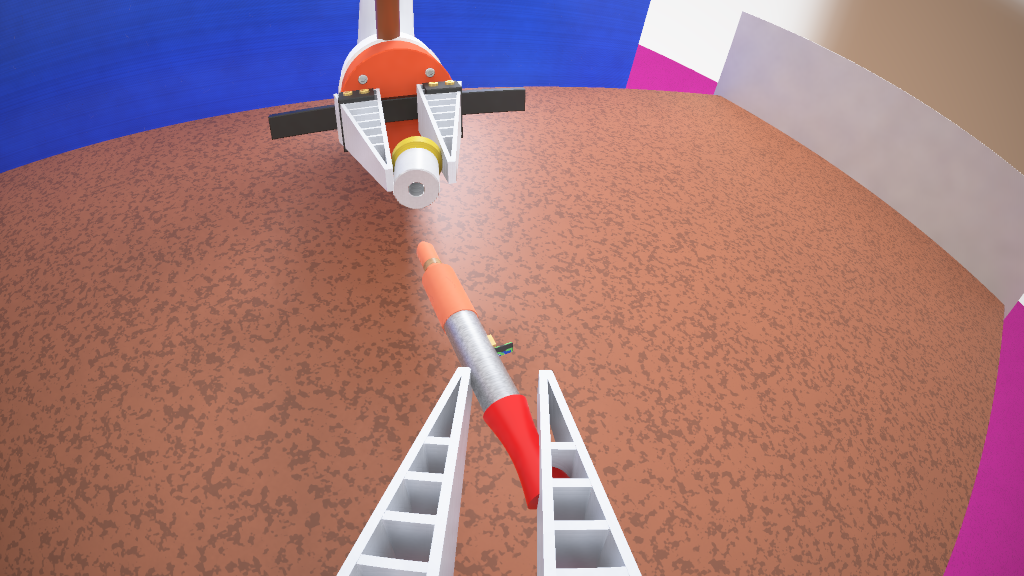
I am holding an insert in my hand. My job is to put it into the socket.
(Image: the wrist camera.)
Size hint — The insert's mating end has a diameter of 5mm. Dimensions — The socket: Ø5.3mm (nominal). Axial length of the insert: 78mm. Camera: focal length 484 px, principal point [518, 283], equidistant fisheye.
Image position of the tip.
[422, 244]
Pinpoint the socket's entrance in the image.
[416, 189]
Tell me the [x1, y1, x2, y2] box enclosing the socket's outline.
[408, 182, 424, 196]
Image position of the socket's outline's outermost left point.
[408, 189]
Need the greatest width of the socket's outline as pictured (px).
16 px
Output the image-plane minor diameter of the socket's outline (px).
14 px
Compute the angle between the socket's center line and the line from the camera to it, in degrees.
31 degrees
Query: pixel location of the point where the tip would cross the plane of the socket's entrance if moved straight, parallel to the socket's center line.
[421, 189]
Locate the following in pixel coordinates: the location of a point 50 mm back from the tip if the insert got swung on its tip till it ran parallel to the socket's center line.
[428, 394]
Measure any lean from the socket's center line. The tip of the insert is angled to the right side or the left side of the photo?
It is angled to the left side.
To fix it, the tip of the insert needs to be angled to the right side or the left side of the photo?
It needs to be angled to the right side.
